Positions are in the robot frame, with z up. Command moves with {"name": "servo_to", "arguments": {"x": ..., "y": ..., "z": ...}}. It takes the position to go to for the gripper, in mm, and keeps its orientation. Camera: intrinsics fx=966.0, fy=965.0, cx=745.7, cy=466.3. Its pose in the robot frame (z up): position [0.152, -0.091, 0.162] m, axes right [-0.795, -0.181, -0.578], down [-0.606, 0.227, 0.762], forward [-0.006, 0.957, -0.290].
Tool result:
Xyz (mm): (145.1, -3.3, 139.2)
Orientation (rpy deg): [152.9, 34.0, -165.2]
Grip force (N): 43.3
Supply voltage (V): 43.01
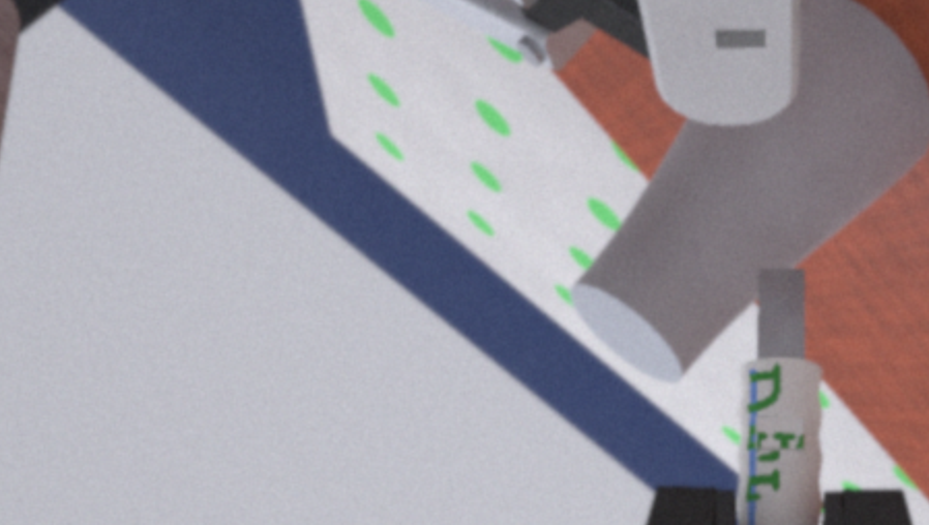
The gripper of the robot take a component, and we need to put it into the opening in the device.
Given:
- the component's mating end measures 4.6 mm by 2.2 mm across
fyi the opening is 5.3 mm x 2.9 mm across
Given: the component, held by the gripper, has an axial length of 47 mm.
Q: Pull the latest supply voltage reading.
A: 43.01 V

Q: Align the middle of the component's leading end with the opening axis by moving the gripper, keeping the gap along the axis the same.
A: {"name": "servo_to", "arguments": {"x": 149.1, "y": -4.7, "z": 142.0}}

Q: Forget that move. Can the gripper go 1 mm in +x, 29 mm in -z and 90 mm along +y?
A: {"name": "servo_to", "arguments": {"x": 146.1, "y": 86.7, "z": 110.2}}
